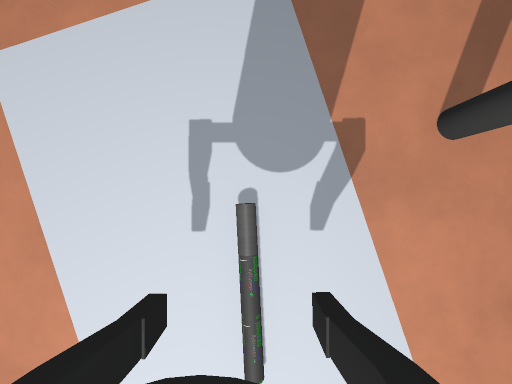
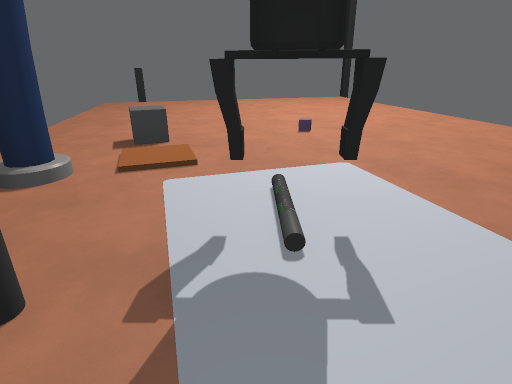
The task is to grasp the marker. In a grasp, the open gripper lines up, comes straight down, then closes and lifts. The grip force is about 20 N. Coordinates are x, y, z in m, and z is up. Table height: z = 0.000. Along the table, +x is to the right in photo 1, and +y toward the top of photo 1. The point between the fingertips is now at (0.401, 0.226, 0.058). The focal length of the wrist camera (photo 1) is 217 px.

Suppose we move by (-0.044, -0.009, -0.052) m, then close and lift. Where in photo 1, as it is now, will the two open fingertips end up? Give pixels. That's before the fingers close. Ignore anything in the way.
(138, 286) and (241, 286)

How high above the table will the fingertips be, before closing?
0.006 m

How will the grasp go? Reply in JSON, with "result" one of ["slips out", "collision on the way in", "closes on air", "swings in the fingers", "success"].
{"result": "collision on the way in"}

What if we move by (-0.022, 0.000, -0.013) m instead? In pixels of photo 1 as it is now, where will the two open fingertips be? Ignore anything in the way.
(140, 299) and (272, 298)

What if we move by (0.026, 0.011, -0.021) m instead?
(218, 277) and (342, 276)

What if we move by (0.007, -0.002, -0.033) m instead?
(195, 287) and (310, 286)

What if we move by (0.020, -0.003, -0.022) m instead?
(210, 297) and (333, 296)

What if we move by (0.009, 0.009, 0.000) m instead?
(182, 294) and (327, 293)

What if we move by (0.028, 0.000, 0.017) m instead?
(208, 328) and (376, 327)

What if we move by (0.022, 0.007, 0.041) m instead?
(181, 348) and (396, 346)

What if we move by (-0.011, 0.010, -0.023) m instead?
(165, 276) and (288, 275)
